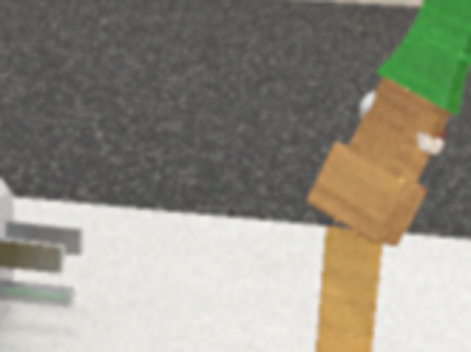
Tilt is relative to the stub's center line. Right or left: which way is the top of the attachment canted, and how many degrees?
Right, 20.9 degrees
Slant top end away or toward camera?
toward
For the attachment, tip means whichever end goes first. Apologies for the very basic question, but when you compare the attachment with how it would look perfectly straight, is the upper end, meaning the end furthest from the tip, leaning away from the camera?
Yes
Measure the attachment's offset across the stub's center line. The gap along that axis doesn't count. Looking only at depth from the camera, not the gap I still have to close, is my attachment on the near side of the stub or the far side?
It's on the near side.
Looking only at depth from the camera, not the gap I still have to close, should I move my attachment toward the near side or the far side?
Toward the far side.
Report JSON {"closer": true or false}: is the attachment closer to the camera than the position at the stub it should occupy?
{"closer": true}
